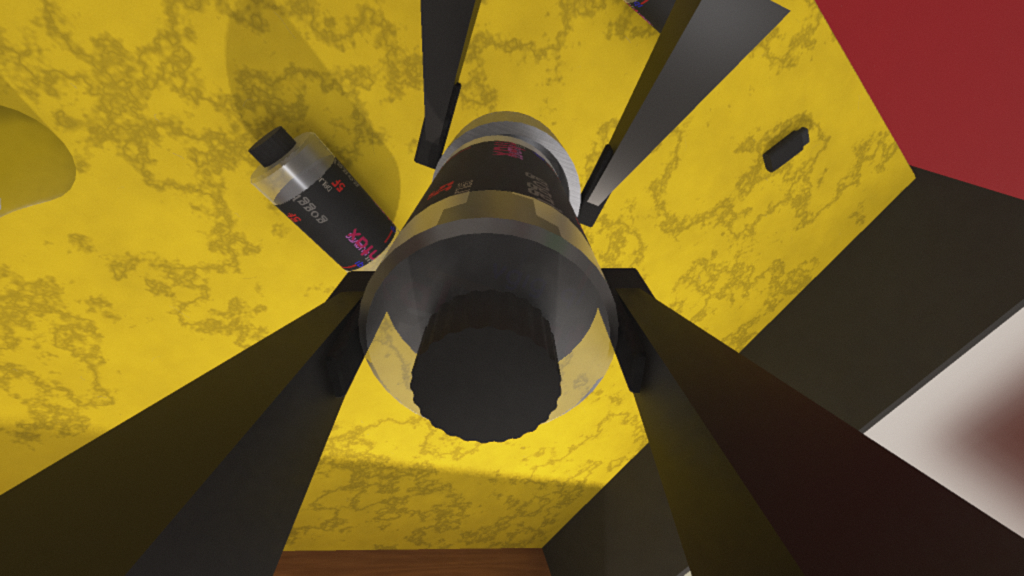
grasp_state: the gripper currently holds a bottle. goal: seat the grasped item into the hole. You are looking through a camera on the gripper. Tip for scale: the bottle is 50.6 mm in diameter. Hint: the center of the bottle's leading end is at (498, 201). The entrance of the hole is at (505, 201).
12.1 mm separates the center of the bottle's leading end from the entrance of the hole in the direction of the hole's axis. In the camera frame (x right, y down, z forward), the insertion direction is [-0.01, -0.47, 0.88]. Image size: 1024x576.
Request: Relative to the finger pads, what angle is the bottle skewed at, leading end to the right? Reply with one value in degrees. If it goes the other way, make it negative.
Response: 0

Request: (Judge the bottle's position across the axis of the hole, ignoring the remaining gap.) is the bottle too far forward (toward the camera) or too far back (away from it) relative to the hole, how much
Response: too far forward, 3 mm

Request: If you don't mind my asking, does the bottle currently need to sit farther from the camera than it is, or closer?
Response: farther

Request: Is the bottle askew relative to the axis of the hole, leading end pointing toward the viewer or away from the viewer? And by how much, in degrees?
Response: 0°
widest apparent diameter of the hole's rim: 127 px
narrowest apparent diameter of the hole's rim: 125 px
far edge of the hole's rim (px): (503, 259)
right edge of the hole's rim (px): (569, 203)
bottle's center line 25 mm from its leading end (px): (496, 221)
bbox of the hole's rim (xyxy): [442, 134, 569, 259]
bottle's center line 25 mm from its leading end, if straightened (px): (496, 221)
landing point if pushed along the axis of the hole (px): (498, 192)
